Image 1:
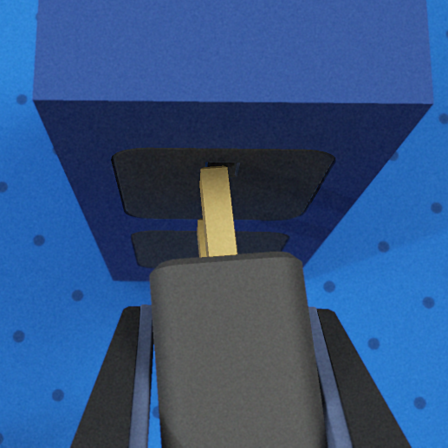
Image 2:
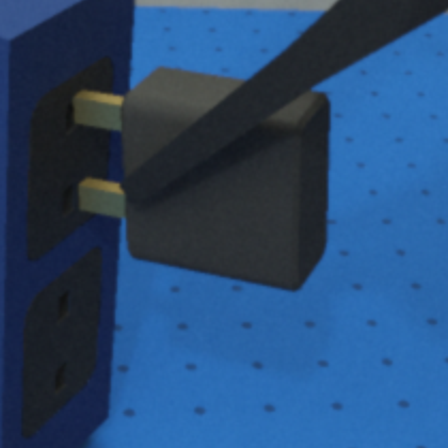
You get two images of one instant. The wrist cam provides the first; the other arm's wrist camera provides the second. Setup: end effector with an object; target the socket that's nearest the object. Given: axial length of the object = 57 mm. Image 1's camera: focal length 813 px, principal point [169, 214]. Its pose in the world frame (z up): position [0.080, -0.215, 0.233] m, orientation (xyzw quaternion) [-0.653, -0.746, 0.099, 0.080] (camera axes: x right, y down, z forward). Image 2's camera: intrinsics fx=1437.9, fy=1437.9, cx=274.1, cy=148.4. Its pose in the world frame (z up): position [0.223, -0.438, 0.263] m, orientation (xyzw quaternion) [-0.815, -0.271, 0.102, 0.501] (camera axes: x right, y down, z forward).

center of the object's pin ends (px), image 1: [210, 200]
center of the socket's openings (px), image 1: [218, 189]
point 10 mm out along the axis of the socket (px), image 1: [218, 246]
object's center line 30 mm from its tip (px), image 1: [228, 381]
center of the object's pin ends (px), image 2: [79, 150]
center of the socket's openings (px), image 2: [71, 158]
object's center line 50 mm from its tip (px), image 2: [286, 188]
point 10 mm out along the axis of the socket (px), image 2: [108, 171]
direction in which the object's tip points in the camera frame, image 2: [-0.93, -0.16, 0.32]
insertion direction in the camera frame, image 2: [-0.89, -0.29, 0.34]
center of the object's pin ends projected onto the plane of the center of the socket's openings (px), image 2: [68, 146]
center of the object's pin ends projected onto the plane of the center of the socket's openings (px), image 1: [210, 182]
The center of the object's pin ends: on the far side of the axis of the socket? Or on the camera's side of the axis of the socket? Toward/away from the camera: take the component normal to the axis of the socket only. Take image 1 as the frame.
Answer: camera's side
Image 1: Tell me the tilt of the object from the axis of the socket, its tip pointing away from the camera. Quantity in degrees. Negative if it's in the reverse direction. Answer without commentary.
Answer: 5.9
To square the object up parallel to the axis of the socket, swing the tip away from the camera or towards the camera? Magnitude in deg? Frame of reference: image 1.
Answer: towards, 5.9°
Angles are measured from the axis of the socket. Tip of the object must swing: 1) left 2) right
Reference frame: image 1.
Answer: 2
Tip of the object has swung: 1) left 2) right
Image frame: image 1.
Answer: 1
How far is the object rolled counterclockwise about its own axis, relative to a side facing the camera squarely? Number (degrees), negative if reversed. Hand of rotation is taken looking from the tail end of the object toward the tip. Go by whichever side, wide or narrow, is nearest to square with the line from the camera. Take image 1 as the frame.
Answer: -4.1
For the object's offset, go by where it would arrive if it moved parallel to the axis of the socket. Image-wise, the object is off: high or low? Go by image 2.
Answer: High
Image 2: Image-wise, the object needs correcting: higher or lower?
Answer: Lower
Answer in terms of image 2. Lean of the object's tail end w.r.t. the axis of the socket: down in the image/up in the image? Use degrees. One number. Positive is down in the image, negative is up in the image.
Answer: -8.0
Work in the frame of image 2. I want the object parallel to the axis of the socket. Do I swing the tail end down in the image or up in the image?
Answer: down
